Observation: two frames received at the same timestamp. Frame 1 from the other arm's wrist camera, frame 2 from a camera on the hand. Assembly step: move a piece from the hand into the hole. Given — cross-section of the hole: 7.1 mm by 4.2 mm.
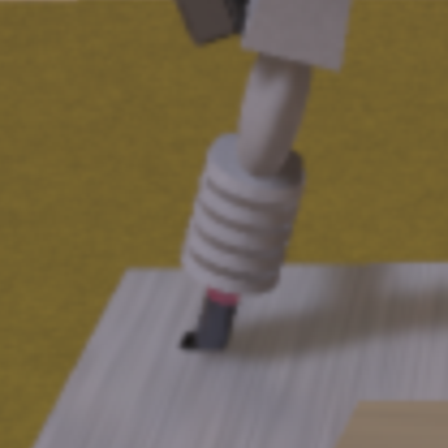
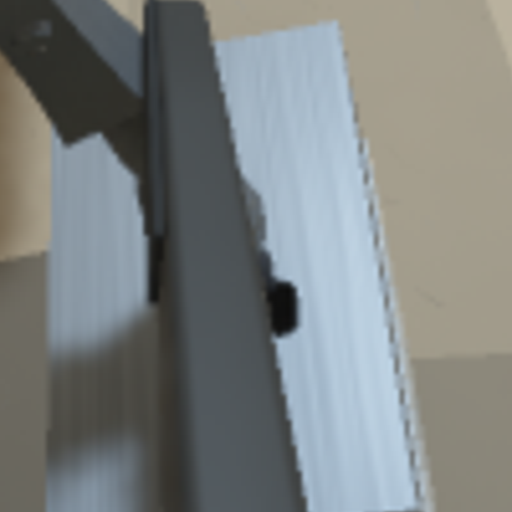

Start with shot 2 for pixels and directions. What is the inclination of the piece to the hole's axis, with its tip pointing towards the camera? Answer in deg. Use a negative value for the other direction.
12

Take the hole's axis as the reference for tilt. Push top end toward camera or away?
toward

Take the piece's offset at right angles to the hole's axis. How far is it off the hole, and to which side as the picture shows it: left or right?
0.9 mm to the left

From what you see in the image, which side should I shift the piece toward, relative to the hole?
The right

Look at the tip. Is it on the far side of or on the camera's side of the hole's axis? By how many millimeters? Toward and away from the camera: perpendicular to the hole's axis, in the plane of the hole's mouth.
3.8 mm to the far side

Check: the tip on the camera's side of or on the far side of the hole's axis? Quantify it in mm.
3.8 mm to the far side

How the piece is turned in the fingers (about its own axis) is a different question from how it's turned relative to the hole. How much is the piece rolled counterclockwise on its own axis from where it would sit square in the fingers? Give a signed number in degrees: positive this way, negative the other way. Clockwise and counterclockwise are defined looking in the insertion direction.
3

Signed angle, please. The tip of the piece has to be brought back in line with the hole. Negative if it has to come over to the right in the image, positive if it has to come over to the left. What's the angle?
16°

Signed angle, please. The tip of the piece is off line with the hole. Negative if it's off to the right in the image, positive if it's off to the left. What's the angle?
-16°

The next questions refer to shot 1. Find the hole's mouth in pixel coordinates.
(201, 339)

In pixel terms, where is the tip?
(211, 336)

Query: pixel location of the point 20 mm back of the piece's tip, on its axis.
(258, 161)

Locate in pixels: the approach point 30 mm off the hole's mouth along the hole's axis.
(184, 53)

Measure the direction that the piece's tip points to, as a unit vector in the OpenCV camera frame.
[-0.29, 0.89, 0.35]

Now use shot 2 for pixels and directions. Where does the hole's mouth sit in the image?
(280, 307)

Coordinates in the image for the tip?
(261, 274)

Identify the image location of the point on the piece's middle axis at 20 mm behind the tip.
(173, 170)

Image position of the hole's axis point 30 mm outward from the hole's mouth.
(231, 157)

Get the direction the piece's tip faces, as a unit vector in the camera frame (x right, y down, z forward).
[0.50, 0.66, 0.56]

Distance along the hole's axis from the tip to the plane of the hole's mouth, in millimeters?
1.5 mm

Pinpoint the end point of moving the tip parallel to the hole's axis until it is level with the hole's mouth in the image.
(264, 281)

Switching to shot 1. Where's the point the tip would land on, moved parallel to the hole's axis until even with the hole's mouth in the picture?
(212, 351)
